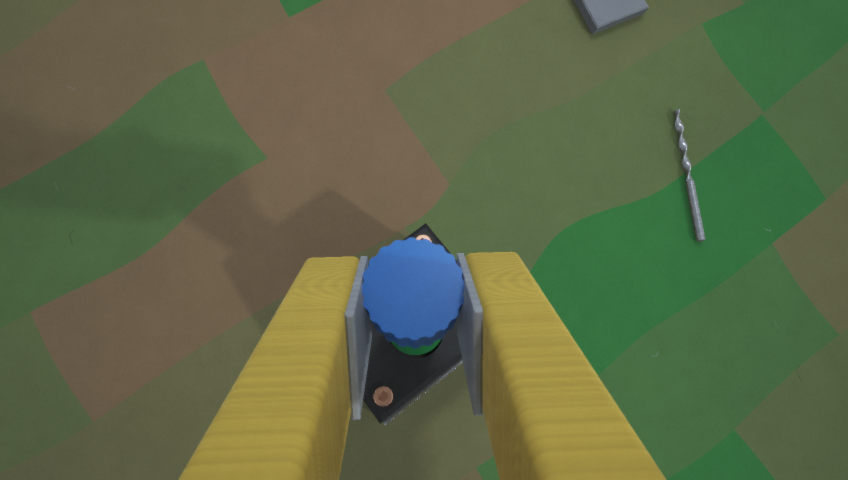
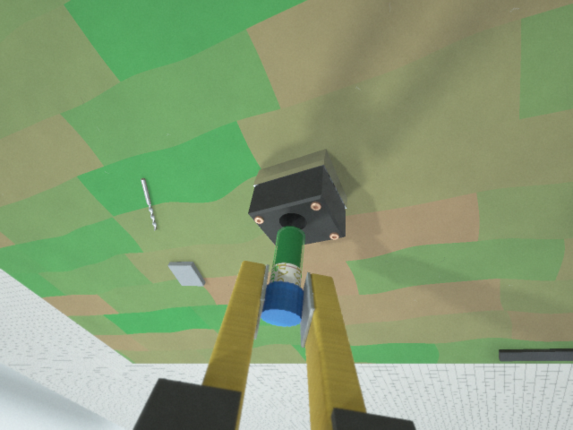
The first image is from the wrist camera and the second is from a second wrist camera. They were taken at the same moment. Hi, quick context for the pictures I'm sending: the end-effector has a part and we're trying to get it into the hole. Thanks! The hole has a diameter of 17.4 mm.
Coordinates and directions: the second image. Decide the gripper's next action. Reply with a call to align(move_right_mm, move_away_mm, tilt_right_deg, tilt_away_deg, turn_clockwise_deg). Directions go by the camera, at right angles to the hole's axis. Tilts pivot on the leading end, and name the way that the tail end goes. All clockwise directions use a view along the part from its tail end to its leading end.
align(0.0, 0.2, 0, 0, 0)
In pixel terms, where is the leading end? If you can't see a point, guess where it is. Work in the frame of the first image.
(415, 326)
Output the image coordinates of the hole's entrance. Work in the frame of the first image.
(415, 329)
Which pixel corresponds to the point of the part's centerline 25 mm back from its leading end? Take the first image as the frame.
(414, 311)
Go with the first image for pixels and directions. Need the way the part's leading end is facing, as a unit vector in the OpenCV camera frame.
[-0.01, 0.30, 0.95]
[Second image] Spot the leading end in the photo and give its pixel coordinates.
(291, 233)
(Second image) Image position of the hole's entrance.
(293, 222)
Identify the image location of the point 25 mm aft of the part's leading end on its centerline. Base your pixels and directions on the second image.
(286, 270)
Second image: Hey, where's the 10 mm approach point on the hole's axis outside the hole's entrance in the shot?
(291, 235)
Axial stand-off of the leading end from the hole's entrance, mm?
9.2 mm
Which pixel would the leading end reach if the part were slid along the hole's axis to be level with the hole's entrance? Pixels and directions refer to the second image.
(293, 221)
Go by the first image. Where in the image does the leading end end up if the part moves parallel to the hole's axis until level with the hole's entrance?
(415, 330)
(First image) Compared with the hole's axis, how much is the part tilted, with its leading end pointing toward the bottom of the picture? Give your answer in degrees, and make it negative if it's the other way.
0.0
